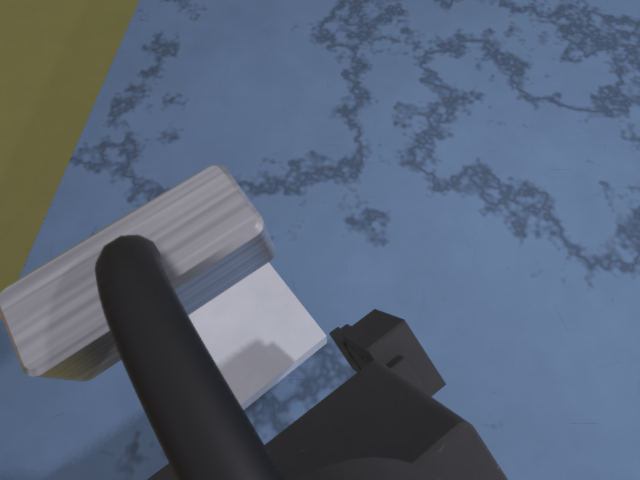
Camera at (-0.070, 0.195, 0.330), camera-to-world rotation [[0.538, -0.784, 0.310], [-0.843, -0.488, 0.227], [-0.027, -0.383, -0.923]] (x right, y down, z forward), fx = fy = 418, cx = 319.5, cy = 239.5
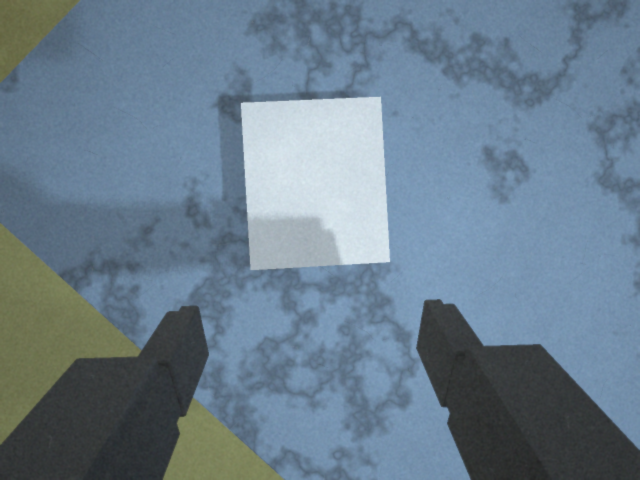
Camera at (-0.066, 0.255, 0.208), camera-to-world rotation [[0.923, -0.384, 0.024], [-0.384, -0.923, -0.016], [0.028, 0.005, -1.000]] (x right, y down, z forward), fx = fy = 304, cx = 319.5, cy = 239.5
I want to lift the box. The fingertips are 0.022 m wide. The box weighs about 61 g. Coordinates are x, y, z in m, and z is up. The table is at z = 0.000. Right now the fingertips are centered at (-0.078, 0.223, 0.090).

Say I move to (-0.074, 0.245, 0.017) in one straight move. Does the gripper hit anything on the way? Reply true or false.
true
